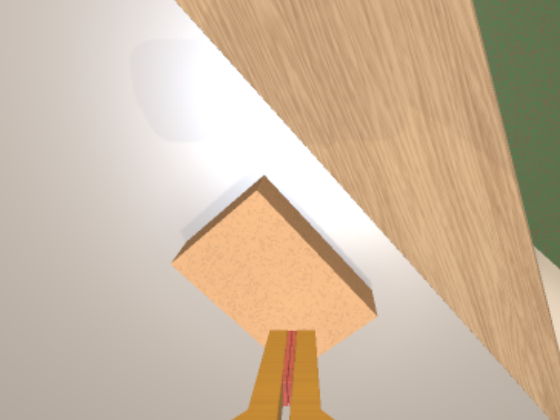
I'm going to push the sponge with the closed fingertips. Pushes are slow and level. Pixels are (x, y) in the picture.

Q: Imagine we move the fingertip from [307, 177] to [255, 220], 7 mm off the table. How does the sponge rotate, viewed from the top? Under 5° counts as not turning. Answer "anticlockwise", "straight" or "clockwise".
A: anticlockwise

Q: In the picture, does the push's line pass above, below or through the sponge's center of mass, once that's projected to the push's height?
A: Above it

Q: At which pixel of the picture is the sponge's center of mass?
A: [279, 278]

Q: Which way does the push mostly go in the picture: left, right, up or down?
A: left
